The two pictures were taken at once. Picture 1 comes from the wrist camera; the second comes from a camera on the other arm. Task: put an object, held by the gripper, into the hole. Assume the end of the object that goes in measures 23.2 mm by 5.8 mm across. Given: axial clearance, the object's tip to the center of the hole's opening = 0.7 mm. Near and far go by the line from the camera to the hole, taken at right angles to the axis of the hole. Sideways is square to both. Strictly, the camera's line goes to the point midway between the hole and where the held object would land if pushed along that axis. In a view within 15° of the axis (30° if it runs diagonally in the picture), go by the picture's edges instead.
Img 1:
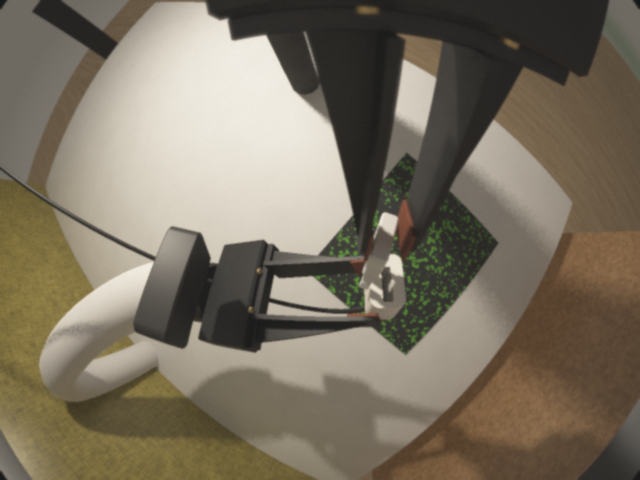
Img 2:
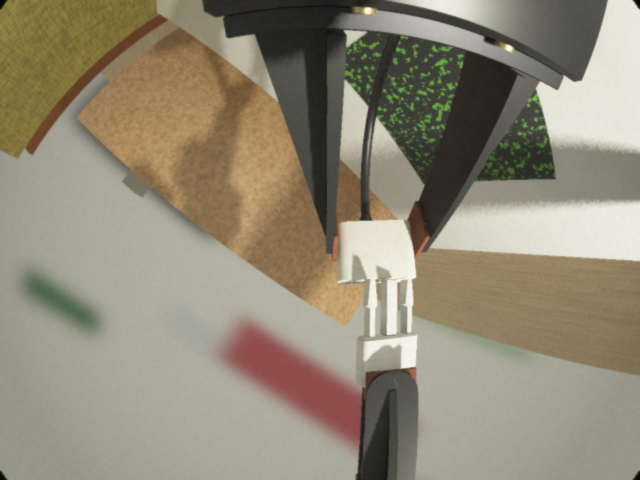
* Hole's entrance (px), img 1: (387, 283)
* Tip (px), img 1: (368, 273)
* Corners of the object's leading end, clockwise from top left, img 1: (368, 258), (376, 261), (367, 290), (358, 286)
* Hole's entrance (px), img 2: (370, 281)
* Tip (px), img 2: (388, 279)
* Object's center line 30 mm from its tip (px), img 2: (387, 347)
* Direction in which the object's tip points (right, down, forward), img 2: [0.02, -0.98, 0.21]
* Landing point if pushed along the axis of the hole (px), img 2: (388, 277)
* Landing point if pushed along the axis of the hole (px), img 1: (368, 274)
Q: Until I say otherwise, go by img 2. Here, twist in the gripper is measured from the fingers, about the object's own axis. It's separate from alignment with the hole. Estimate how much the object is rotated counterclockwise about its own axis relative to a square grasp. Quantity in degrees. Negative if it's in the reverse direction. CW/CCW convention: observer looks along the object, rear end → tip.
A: -21
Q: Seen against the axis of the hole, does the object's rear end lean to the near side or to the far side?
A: Far side
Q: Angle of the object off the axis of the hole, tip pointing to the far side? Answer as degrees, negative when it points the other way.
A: -3
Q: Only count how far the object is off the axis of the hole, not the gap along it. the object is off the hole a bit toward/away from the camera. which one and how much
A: toward, 10.4 mm
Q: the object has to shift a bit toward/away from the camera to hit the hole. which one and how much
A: away, 10.4 mm
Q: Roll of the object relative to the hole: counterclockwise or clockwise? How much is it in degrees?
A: Clockwise, 19°
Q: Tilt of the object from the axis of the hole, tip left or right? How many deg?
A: Right, 3°
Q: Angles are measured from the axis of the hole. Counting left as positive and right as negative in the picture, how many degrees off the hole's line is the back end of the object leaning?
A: 3°
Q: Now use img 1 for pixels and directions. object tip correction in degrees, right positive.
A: 4
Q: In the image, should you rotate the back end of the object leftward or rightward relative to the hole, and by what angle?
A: Leftward, 4°
